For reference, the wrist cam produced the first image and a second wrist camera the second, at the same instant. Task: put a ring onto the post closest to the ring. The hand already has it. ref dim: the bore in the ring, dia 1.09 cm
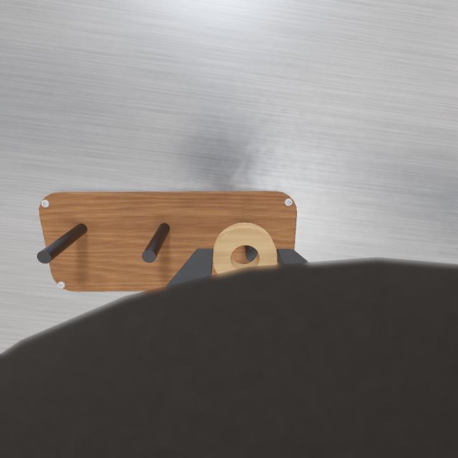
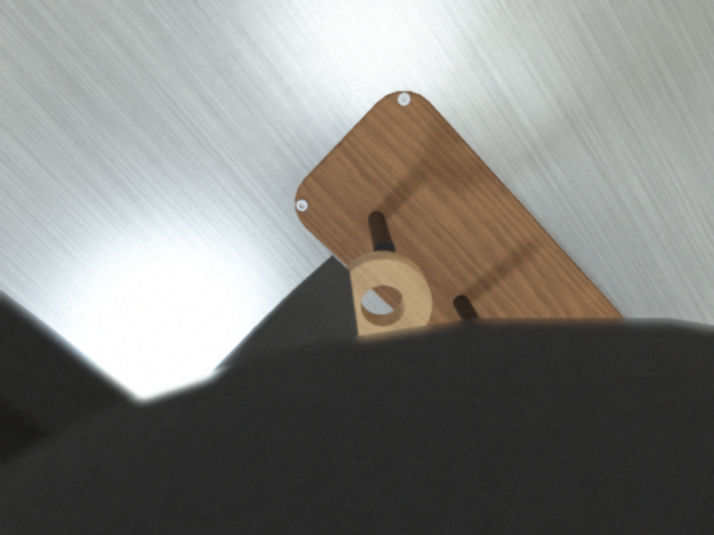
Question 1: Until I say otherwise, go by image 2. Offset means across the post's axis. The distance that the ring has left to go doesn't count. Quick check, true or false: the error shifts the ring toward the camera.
False

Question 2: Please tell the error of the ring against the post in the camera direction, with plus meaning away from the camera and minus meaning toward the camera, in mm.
+7.7 mm

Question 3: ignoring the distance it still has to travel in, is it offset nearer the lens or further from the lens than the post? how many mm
further from the lens, 7.7 mm

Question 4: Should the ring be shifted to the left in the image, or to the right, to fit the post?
It should be shifted to the right.
